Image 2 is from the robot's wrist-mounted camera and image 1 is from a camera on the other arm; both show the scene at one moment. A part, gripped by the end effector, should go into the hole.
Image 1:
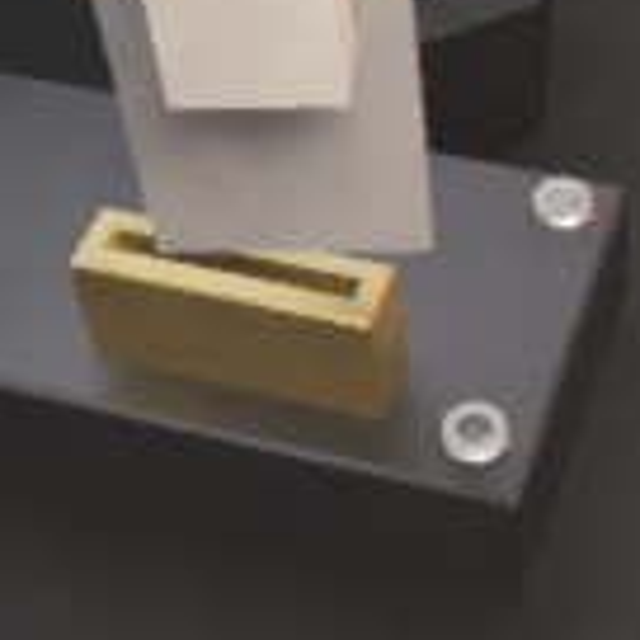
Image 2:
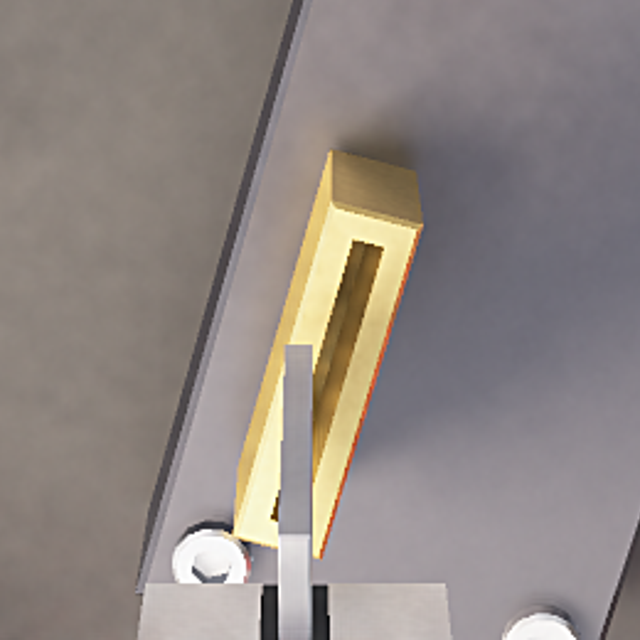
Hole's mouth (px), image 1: (231,262)
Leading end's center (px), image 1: (296,244)
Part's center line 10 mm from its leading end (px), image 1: (282,163)
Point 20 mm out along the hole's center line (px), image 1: (196,100)
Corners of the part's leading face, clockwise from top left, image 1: (161,236), (434,234), (433,252), (158,254)
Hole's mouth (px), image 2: (326,385)
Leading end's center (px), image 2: (299,490)
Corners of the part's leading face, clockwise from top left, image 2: (284,344), (312,344), (312,632), (285,632)
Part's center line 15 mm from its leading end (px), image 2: (297,582)
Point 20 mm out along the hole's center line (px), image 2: (327,498)
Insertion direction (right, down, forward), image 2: [0.00, -0.23, 0.97]
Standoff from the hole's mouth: 4.7 mm
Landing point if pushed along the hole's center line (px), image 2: (299,464)
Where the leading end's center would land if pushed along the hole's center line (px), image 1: (302,280)
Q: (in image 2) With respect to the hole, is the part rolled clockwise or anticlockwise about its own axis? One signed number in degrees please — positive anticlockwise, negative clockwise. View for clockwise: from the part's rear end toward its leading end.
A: 16
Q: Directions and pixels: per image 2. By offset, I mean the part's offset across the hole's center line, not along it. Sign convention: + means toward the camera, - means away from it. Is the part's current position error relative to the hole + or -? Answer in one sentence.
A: The error is -.
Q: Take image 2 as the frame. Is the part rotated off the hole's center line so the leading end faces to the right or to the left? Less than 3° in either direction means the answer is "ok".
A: ok
